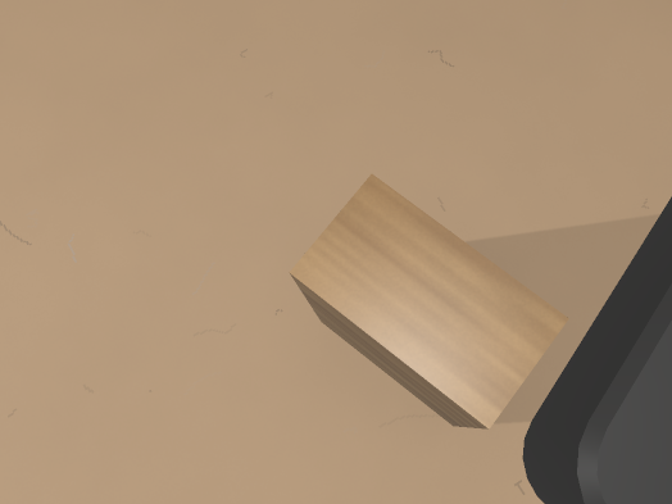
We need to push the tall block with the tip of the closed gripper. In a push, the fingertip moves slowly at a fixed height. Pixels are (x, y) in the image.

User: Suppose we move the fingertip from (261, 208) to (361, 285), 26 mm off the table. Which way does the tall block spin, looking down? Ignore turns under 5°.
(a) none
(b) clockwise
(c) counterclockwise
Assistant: a
